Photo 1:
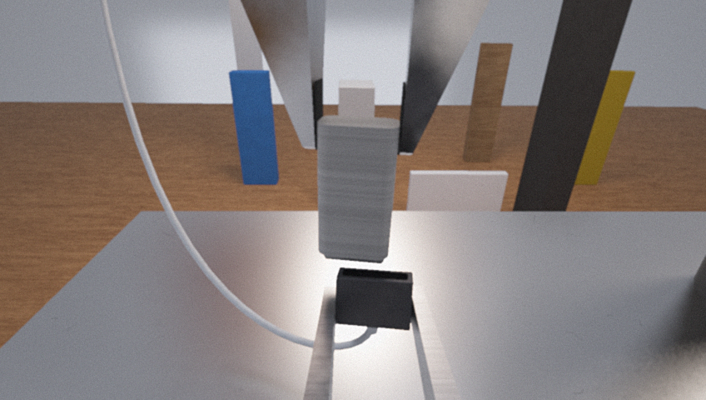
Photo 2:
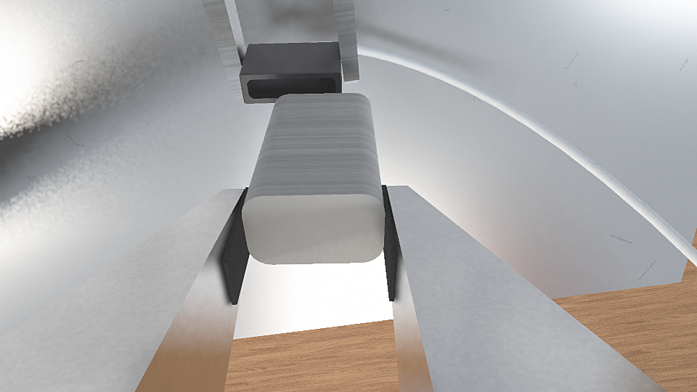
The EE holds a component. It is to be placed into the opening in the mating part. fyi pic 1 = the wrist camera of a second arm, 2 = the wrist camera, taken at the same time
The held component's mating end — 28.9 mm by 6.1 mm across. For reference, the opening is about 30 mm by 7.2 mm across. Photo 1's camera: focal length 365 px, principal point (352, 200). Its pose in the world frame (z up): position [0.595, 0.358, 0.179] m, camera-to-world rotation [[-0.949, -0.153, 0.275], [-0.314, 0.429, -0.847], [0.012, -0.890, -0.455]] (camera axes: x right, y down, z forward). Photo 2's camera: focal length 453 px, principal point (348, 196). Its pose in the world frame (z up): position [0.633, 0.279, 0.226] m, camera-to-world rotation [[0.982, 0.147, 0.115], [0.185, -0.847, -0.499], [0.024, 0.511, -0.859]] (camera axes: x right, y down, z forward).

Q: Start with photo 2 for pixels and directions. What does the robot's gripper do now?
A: Swing the component's rear end 2° right and 7° away from the camera, pivoting on its tip. Shift the component 11.5 mm left and 7.4 mm towards the camera. Then push it straight in.
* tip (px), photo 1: (353, 258)
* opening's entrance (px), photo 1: (374, 274)
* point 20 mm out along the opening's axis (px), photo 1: (376, 232)
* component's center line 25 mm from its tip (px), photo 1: (355, 210)
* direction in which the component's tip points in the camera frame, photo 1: [-0.03, 0.92, 0.40]
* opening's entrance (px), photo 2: (291, 88)
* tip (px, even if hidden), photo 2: (323, 114)
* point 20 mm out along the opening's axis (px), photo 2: (288, 120)
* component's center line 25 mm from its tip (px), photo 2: (321, 148)
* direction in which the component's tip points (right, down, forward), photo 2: [-0.01, -0.57, 0.82]
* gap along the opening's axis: 3.1 mm
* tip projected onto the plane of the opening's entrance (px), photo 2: (324, 109)
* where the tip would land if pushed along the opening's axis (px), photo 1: (353, 264)
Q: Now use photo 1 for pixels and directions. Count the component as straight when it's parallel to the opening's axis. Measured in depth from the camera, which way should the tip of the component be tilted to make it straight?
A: Toward the camera
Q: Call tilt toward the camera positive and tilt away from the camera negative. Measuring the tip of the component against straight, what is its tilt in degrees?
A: -8°
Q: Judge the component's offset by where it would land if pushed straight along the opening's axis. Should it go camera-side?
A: Yes.
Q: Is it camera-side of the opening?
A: No.
